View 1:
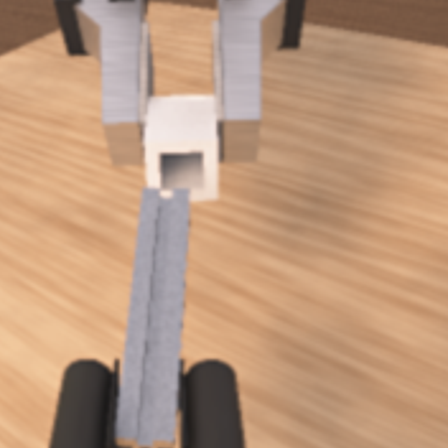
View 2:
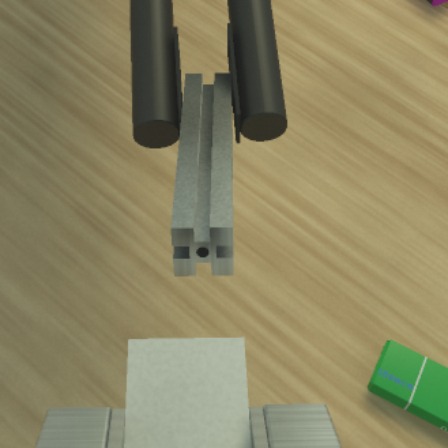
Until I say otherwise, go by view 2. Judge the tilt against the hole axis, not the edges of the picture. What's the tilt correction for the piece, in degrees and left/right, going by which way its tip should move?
3° right
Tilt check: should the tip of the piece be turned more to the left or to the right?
right
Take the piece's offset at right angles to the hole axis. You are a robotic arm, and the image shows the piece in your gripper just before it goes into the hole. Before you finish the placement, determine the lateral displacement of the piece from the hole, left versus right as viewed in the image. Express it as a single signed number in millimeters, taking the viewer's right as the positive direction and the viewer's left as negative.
+2.9 mm
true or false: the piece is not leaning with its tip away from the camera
true
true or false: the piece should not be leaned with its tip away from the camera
false
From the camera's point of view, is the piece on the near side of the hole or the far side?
The near side.
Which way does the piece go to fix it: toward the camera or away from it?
Away from the camera, 3.7 mm.
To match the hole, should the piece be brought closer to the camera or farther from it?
Farther
